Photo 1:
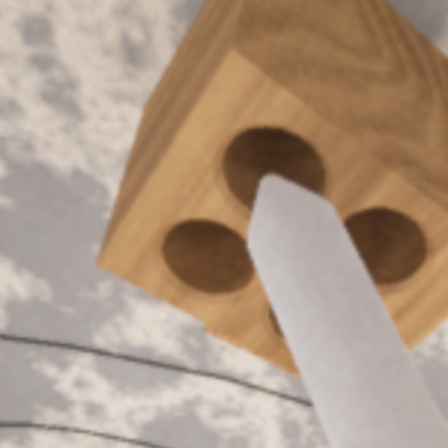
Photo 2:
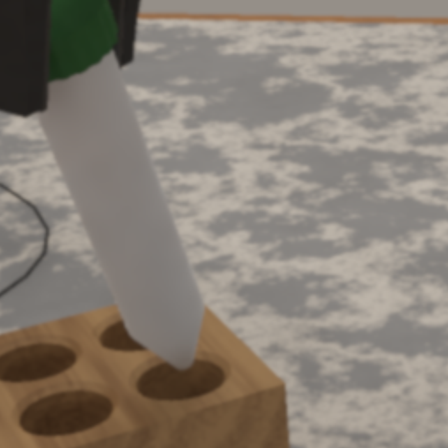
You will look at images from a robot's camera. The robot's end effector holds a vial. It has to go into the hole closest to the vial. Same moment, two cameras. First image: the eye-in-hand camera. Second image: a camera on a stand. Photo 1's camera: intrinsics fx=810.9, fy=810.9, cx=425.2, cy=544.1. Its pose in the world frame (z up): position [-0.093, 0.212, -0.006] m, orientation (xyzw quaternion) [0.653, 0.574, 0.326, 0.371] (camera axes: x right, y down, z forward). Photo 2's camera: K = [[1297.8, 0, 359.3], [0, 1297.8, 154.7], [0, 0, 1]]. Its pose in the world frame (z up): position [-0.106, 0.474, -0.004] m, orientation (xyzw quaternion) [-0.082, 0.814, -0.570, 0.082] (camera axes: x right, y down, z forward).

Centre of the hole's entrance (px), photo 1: [273, 180]
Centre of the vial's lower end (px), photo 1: [270, 184]
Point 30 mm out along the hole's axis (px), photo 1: [261, 259]
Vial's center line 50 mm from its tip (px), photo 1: [333, 318]
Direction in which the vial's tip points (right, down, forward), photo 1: [-0.37, -0.80, 0.47]
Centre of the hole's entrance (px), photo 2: [180, 374]
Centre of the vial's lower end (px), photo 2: [183, 362]
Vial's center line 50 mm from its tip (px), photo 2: [136, 241]
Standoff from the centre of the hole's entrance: 4.4 mm
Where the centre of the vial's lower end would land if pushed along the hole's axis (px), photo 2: [185, 375]
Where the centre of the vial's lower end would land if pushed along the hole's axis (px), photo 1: [272, 174]

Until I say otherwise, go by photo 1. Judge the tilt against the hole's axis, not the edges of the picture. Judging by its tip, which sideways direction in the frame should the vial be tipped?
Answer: Right

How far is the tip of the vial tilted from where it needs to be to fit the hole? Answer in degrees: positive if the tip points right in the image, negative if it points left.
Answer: -21°

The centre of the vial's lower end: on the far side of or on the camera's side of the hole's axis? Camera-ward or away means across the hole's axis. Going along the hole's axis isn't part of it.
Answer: Camera's side
